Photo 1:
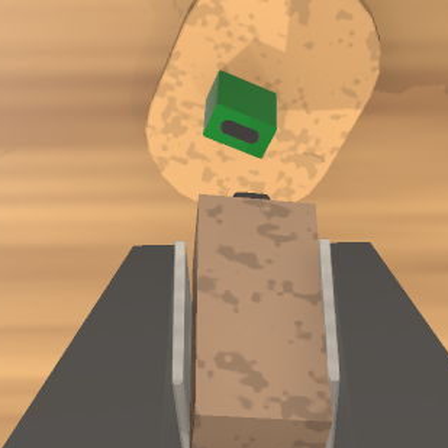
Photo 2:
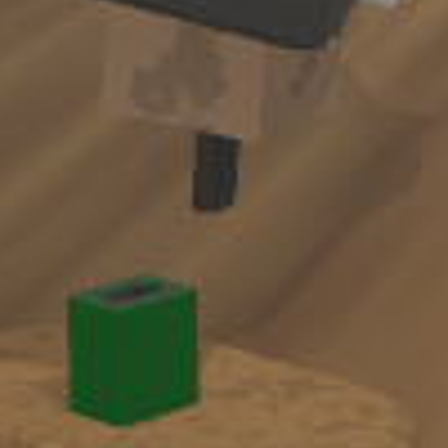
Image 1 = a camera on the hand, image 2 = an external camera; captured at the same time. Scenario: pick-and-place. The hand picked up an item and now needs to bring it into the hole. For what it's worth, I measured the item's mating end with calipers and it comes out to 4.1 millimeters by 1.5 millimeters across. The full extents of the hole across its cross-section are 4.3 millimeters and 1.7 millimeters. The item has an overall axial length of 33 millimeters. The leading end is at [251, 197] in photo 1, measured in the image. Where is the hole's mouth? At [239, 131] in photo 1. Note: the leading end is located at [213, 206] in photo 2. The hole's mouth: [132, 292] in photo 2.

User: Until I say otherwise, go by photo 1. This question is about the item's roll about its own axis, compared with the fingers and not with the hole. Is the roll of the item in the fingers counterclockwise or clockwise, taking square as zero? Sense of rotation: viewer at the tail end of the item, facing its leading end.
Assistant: clockwise

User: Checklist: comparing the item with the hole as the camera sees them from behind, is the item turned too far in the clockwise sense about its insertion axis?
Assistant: No

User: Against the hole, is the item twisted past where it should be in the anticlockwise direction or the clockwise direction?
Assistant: anticlockwise

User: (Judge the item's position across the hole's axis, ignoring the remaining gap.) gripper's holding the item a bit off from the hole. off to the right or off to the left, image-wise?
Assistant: to the right

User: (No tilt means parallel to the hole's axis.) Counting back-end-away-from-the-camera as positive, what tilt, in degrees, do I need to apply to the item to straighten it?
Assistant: -5 degrees

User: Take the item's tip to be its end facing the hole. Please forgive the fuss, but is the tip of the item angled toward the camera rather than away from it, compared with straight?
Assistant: Yes

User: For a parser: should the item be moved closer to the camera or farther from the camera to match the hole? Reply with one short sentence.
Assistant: It should be moved closer to the camera.

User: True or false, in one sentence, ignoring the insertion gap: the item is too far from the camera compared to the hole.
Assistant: True, it is too far from the camera.

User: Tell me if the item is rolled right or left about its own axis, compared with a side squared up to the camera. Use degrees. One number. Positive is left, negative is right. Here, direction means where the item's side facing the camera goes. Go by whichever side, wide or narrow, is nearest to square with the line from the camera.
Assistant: -7
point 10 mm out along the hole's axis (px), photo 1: [237, 189]
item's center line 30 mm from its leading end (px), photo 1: [257, 427]
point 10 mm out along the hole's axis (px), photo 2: [128, 118]
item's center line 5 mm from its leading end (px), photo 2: [219, 119]
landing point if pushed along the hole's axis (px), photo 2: [215, 295]
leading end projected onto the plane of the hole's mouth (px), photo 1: [252, 169]

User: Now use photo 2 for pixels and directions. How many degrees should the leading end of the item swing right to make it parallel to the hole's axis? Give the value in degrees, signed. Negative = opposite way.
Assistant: 5

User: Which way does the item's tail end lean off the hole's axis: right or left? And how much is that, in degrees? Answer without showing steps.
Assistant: right, 5°
